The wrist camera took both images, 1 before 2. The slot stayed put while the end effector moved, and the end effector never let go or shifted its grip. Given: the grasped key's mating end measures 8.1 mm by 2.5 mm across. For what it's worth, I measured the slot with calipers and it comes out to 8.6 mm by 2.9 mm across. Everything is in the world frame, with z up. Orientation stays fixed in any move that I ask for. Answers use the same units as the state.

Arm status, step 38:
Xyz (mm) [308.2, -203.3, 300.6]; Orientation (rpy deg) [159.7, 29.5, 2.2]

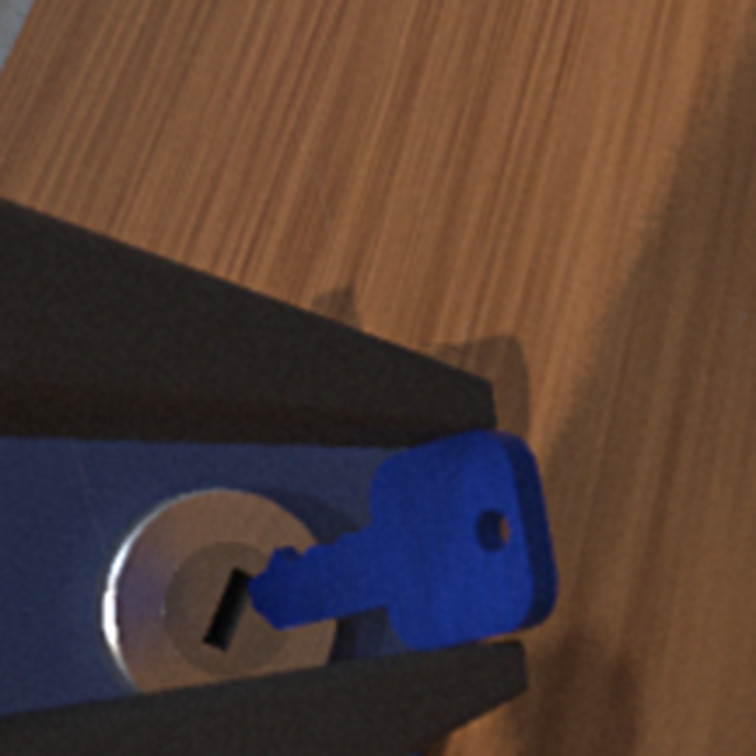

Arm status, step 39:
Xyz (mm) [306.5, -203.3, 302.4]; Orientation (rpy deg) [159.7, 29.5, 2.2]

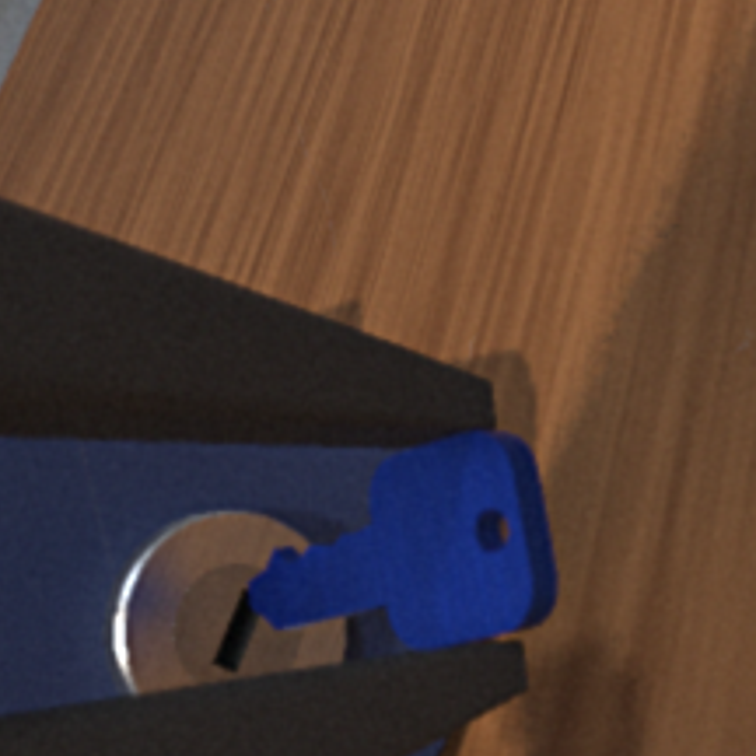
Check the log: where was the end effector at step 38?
[308.2, -203.3, 300.6]

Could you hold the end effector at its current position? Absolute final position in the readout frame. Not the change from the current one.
[306.5, -203.3, 302.4]
